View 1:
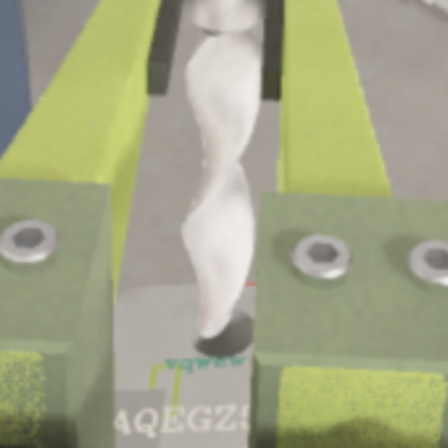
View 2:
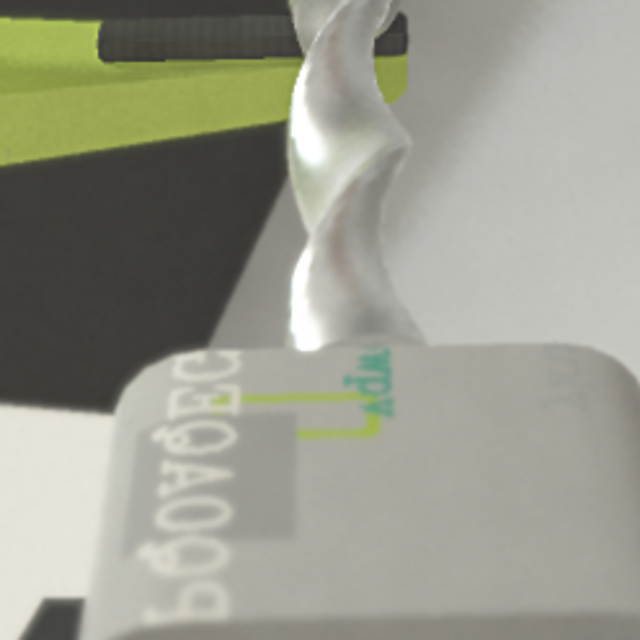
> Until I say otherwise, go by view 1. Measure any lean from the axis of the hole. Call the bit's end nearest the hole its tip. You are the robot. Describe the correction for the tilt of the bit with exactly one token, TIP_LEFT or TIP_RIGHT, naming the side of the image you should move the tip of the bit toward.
TIP_RIGHT
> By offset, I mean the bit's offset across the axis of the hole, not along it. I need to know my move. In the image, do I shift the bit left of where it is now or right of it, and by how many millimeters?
Right of it, 0.8 mm
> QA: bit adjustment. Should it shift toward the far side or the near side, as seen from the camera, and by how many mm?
Far side, 7.1 mm
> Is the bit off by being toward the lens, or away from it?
Toward the lens, 7.1 mm.
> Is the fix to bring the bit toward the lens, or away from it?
Away from the lens, 7.1 mm.
